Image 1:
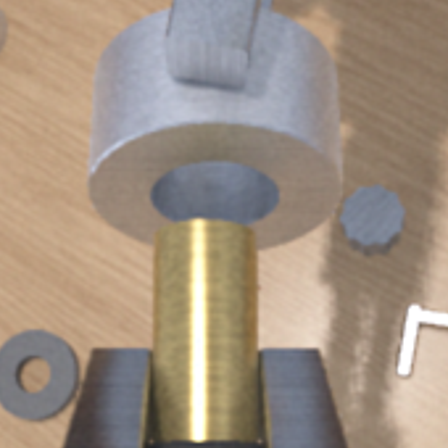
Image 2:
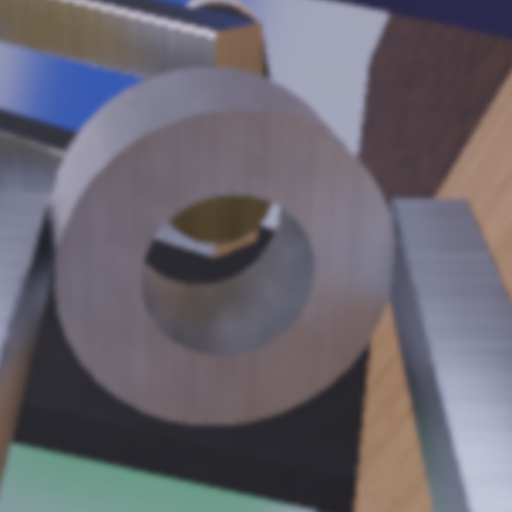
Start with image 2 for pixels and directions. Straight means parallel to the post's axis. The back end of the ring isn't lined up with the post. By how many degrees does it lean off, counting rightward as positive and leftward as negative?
+9°
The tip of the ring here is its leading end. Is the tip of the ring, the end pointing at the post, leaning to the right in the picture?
No
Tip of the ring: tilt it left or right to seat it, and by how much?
Right by 9°
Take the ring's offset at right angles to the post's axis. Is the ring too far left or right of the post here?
left
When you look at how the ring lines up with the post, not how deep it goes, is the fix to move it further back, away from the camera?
No
